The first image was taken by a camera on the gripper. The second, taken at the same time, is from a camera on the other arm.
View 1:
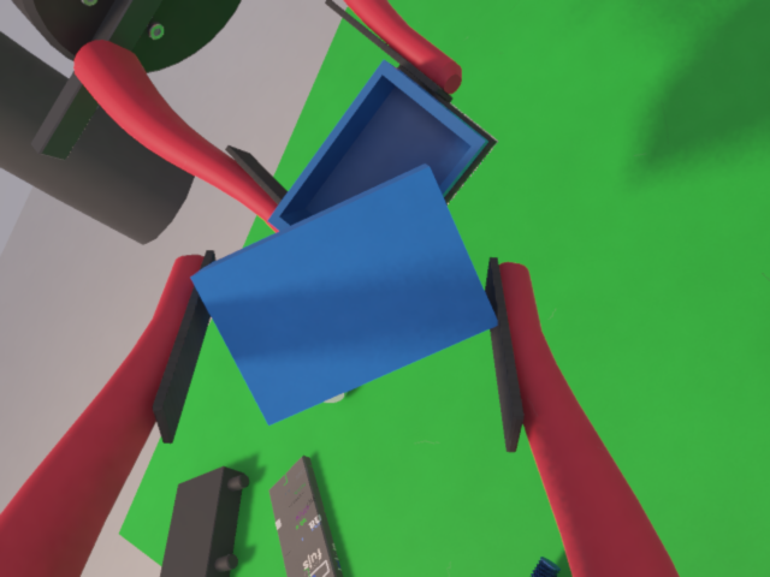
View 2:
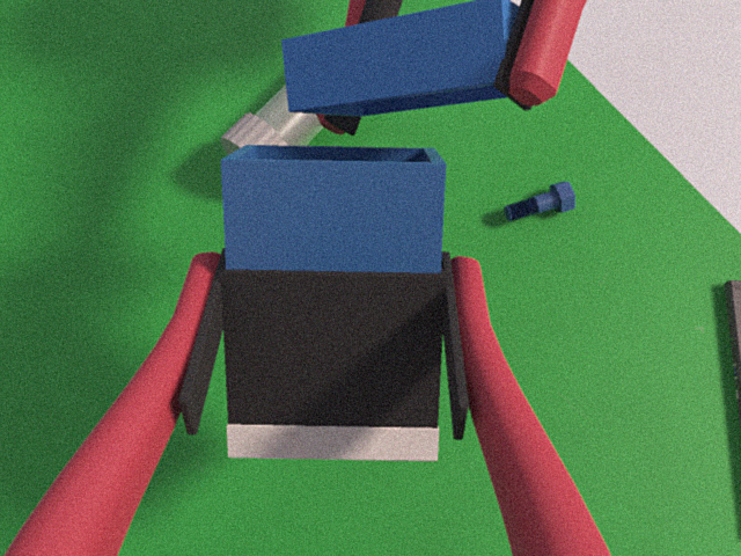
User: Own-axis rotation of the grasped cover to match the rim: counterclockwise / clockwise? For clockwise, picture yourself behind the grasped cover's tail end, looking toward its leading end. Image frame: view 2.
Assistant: counterclockwise

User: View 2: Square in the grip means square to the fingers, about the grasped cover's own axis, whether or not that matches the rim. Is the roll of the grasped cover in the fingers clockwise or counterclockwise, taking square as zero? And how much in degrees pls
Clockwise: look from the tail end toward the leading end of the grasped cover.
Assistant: counterclockwise, 26°

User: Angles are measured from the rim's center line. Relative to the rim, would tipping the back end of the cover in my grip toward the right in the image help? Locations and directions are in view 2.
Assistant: Yes

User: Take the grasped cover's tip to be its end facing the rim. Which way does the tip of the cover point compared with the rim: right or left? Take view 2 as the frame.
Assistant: Right

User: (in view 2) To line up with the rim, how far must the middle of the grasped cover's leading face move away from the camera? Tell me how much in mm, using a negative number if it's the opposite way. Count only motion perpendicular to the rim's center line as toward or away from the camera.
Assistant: -9.7

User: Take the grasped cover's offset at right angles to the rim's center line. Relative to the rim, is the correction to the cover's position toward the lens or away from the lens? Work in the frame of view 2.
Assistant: Toward the lens

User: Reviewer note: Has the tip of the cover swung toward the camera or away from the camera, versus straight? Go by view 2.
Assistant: The tip has swung 8° toward the camera.

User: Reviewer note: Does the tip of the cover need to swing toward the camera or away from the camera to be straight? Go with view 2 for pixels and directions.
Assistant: The tip needs to swing 8° away from the camera.

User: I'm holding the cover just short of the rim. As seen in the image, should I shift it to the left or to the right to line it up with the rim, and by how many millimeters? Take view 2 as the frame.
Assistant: To the left, 16.2 mm

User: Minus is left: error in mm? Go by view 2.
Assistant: 16.2 mm

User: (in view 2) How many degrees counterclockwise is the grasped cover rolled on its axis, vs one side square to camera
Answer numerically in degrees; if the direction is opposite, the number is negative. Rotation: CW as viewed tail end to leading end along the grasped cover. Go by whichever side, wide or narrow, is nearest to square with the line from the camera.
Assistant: -23

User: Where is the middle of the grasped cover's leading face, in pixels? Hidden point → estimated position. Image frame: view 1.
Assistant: [349, 284]

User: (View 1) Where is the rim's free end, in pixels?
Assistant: [371, 182]

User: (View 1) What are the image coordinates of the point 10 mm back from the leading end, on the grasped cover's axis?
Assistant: [347, 296]

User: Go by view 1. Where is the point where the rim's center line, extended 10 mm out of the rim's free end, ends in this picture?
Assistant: [361, 185]

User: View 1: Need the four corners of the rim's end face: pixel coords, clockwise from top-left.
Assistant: [383, 59], [485, 141], [360, 297], [266, 221]

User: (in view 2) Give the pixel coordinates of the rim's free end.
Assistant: [337, 153]

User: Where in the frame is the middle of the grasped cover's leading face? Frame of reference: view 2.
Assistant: [420, 102]

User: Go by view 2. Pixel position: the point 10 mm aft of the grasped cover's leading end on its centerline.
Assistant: [417, 51]

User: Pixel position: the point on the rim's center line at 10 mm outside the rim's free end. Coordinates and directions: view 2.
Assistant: [337, 99]

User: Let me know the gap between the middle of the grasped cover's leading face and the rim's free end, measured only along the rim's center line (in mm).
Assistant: 9.3 mm

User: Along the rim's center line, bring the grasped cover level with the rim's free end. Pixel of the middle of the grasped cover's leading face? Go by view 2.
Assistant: [419, 149]

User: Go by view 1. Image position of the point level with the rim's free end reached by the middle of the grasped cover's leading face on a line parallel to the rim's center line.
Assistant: [360, 275]

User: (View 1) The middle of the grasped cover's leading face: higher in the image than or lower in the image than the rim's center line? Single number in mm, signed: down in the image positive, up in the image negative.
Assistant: +18.7

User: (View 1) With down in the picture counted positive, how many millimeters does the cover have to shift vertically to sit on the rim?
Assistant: -18.7 mm

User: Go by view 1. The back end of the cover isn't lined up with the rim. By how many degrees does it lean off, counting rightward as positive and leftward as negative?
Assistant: +10°

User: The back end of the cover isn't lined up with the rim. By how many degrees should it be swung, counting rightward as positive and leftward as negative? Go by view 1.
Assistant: -10°
